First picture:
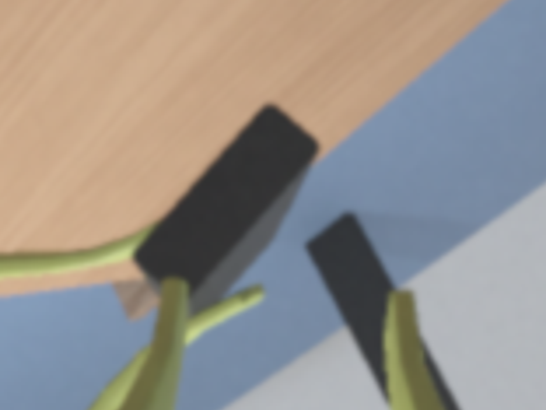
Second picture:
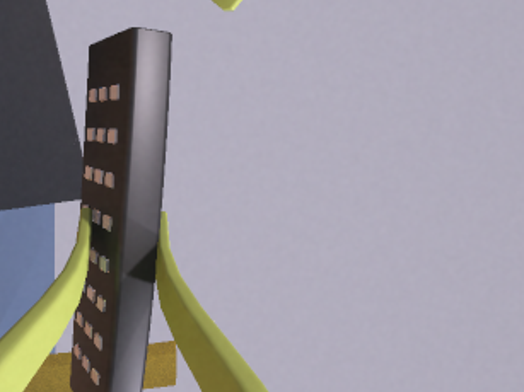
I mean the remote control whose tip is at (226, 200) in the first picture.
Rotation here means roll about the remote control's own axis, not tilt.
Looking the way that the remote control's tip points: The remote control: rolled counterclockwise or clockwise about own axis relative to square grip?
clockwise
